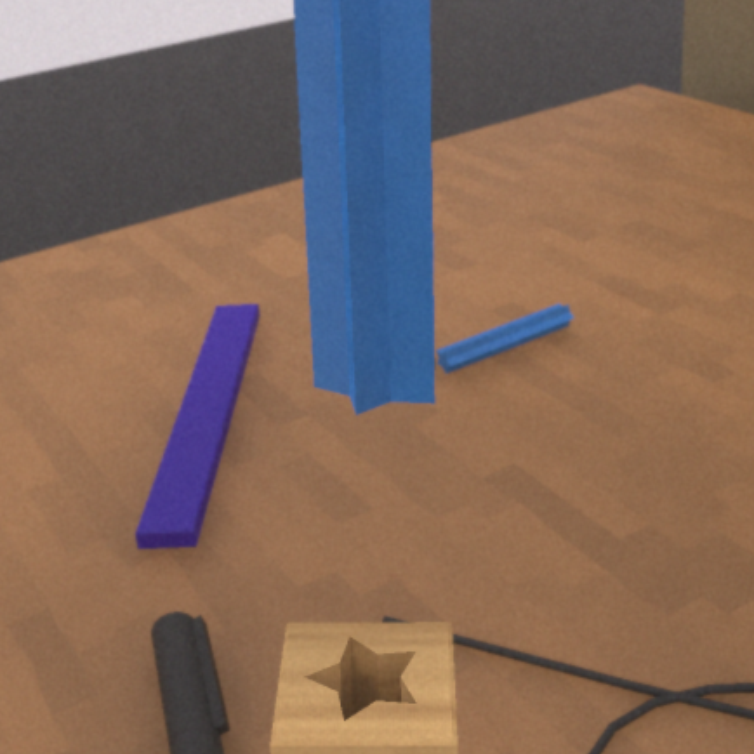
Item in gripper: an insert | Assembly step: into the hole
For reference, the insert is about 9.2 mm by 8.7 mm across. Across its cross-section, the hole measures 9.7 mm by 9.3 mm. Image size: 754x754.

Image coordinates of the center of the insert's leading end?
(380, 386)

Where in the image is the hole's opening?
(366, 676)

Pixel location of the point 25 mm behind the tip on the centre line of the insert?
(369, 34)

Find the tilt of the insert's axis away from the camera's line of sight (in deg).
64.7 degrees

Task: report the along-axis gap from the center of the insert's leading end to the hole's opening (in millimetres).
27.6 mm

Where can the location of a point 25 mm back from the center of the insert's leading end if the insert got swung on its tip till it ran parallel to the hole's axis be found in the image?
(368, 40)

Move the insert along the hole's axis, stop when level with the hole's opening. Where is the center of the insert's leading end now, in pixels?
(390, 680)

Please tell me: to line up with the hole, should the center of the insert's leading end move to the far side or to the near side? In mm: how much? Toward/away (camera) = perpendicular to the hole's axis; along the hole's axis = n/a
Far side, 0.5 mm

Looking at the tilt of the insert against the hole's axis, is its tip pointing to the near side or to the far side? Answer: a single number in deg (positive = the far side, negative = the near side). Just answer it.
-4.5

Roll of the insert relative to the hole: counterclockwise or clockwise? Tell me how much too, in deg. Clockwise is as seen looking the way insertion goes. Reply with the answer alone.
Clockwise, 1.1 degrees
